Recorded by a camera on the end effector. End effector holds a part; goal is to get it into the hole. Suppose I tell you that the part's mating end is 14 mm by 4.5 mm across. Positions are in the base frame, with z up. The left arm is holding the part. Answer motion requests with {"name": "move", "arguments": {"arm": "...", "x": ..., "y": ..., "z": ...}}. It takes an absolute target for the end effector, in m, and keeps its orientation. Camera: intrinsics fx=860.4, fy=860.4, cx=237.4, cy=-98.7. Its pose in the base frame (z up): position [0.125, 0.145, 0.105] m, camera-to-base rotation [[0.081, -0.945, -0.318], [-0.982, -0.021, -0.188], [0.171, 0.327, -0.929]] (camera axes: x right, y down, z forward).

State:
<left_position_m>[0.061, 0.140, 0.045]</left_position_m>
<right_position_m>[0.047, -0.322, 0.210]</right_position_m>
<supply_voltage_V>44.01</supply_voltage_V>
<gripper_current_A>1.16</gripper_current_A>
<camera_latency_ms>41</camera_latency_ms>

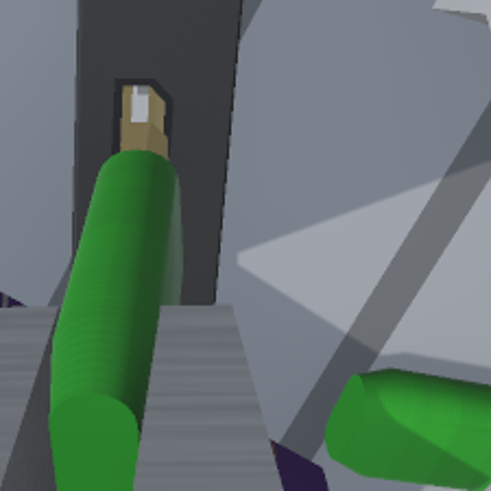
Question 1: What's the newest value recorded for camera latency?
41 ms
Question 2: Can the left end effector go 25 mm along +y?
{"name": "move", "arguments": {"arm": "left", "x": 0.061, "y": 0.165, "z": 0.045}}
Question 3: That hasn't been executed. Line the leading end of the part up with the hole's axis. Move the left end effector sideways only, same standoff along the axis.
{"name": "move", "arguments": {"arm": "left", "x": 0.063, "y": 0.141, "z": 0.045}}
